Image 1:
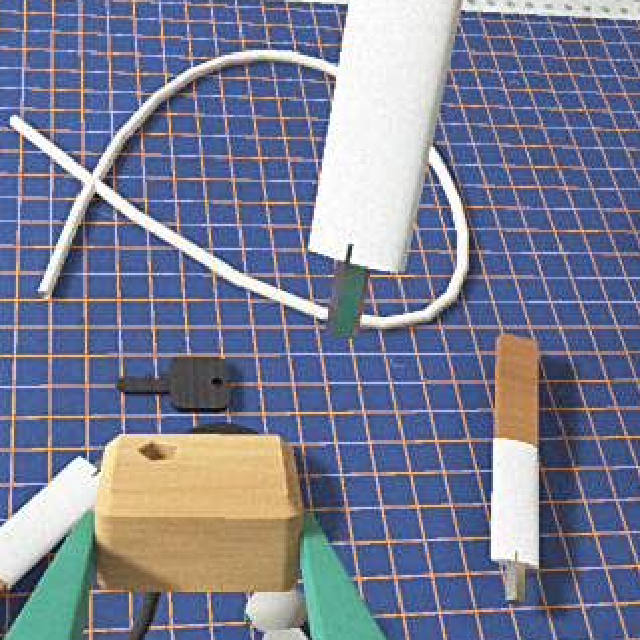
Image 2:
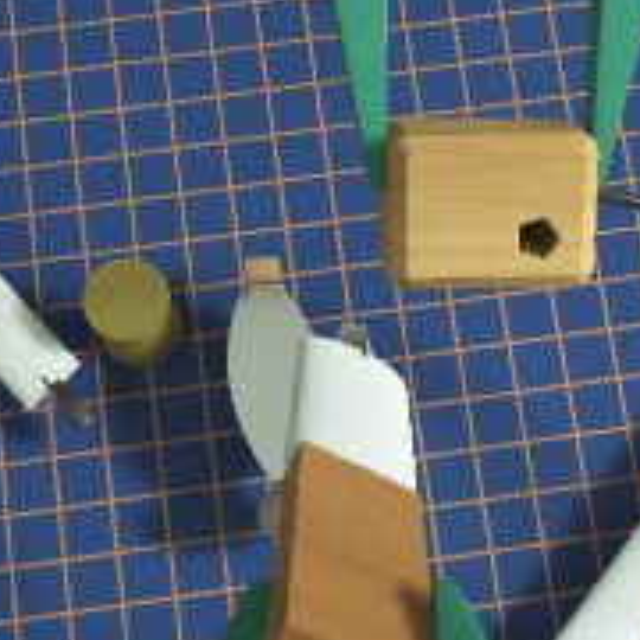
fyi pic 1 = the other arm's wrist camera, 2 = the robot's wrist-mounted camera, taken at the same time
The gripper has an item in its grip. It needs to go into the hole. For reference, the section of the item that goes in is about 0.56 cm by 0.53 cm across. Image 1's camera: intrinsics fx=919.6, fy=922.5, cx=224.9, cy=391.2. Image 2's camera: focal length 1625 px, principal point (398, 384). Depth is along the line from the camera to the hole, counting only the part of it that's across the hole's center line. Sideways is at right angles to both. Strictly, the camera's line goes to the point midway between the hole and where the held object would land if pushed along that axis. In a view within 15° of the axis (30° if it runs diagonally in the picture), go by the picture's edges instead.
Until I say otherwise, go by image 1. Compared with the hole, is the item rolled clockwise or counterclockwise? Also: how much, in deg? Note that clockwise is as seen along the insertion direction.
clockwise, 26.0 deg
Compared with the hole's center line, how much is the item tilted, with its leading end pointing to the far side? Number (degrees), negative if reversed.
1.0
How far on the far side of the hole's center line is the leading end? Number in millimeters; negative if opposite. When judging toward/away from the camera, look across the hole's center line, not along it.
12
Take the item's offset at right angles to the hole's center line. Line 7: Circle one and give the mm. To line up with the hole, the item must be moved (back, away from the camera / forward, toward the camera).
Forward, toward the camera, 12 mm
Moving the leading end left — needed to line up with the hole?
yes
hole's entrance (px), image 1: (159, 450)
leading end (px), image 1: (341, 332)
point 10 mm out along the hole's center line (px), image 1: (159, 394)
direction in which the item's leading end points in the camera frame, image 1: [-0.12, 0.89, 0.45]
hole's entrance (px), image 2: (537, 239)
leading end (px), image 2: (351, 340)
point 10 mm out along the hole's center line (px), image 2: (551, 255)
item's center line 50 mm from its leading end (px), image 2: (351, 463)
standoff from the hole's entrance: 17 mm
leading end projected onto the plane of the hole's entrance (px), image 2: (341, 307)
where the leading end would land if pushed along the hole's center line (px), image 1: (334, 424)
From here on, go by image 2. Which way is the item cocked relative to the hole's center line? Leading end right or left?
right
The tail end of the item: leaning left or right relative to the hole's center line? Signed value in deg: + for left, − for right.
4.1
